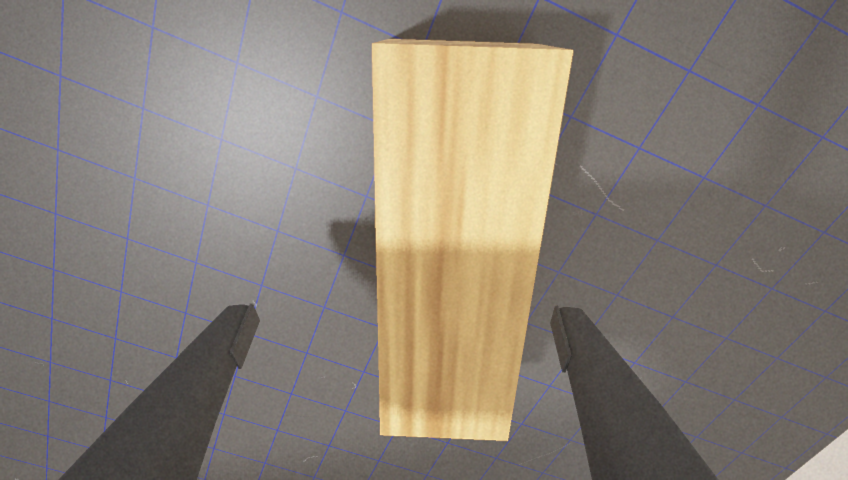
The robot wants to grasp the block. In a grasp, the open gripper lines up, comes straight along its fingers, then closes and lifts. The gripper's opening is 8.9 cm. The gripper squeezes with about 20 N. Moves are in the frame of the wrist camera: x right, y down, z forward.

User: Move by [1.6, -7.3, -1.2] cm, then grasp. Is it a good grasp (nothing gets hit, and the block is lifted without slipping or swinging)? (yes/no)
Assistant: yes
